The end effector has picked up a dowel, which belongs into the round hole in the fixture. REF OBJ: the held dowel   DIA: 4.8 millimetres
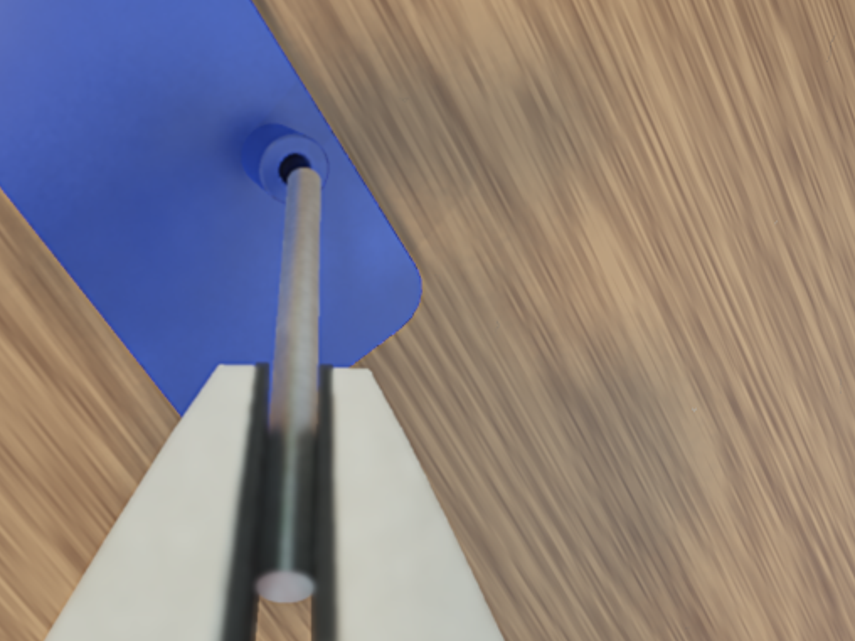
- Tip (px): (304, 181)
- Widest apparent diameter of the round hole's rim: 33 px
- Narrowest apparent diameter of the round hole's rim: 32 px
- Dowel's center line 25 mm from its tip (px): (298, 303)
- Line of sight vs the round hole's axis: 17 degrees
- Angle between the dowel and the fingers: 12 degrees
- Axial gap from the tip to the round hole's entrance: 4.8 mm
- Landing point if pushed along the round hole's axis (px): (295, 176)

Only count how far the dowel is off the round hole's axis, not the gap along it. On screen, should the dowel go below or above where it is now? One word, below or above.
above

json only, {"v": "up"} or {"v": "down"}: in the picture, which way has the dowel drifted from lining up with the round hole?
{"v": "down"}

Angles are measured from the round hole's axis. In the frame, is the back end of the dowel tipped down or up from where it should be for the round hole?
down

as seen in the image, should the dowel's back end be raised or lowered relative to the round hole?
it should be raised.
